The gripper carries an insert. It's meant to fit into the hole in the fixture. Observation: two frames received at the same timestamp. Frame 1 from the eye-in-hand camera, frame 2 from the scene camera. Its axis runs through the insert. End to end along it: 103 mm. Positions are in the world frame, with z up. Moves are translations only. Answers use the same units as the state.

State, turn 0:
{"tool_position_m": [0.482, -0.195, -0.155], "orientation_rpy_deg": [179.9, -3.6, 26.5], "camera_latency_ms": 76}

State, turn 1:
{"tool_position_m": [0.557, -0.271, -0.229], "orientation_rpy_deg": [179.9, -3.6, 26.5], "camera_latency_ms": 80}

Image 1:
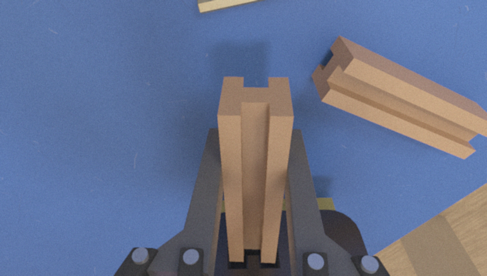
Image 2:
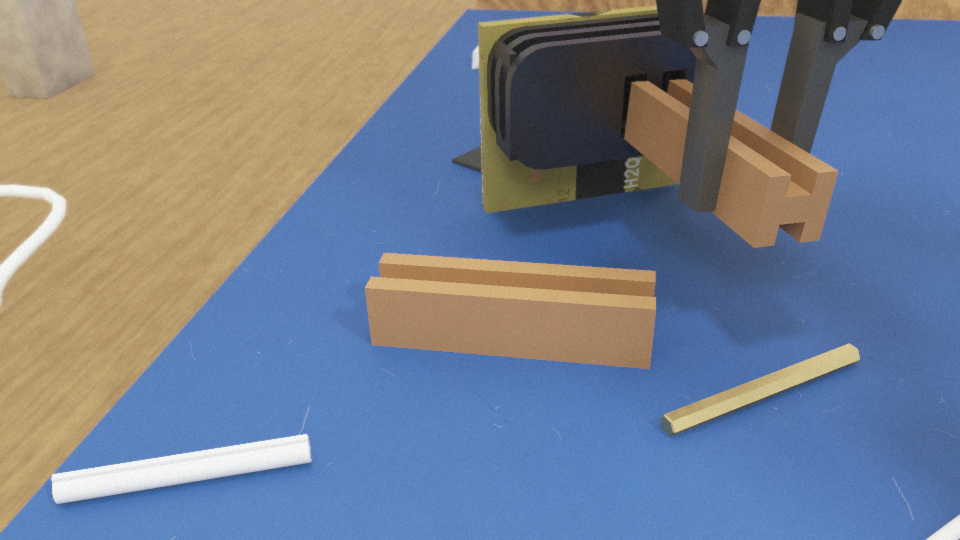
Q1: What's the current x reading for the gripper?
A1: 0.557
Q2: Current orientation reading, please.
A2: [179.9, -3.6, 26.5]
